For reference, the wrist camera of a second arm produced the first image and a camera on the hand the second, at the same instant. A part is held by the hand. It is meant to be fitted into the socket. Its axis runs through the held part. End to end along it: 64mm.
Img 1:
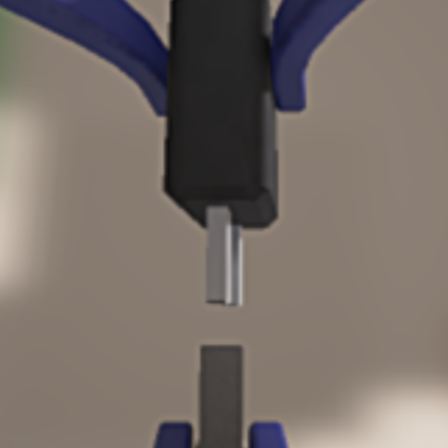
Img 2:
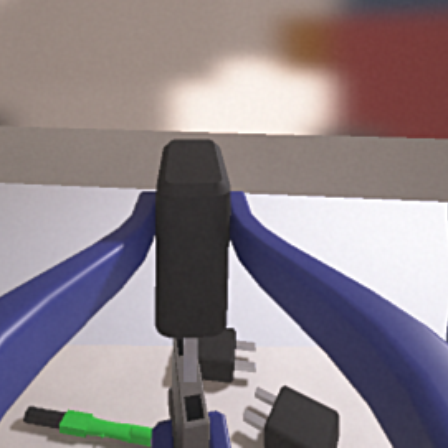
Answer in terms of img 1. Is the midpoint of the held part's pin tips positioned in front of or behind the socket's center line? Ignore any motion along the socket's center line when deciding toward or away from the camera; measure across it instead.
Behind

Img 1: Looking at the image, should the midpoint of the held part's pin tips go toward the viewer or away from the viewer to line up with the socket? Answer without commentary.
Toward

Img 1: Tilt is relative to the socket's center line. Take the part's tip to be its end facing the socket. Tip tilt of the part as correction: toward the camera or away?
As correction, the tip should be tilted 2° toward the camera.

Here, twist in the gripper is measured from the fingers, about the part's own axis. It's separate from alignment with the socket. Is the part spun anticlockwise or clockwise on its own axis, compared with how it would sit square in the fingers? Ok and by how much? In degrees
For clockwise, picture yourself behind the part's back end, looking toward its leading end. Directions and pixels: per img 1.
Anticlockwise, 1 degree

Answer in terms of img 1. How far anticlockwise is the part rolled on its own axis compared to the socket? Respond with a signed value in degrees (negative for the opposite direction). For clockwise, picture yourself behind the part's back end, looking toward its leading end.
-8

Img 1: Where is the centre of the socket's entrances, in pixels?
(221, 344)

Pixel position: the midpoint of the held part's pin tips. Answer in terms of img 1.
(225, 305)

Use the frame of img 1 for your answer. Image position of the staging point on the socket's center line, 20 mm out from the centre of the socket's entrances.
(222, 247)

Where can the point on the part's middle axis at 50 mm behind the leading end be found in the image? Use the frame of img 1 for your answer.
(228, 83)

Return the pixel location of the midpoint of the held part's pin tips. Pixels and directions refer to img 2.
(189, 342)

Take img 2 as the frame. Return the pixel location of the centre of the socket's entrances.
(188, 374)

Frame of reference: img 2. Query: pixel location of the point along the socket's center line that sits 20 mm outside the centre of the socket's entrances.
(189, 316)

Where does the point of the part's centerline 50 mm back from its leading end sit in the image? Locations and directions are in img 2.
(192, 200)

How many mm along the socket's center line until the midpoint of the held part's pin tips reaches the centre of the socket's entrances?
8.0 mm

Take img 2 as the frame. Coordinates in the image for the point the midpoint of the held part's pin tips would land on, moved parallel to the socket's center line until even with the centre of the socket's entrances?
(189, 365)

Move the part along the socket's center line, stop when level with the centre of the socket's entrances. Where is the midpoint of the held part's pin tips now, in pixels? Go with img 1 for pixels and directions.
(225, 344)
